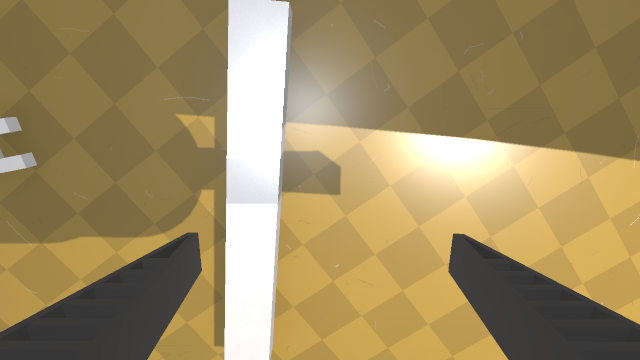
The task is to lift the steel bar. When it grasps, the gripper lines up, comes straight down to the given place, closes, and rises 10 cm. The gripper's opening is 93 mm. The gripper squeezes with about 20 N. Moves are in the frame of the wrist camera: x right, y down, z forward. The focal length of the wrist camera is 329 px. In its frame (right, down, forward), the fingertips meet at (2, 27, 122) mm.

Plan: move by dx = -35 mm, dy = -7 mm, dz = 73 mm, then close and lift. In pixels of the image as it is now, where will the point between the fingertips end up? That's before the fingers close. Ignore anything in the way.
(263, 214)

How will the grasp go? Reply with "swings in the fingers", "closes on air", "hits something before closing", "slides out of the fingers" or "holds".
holds
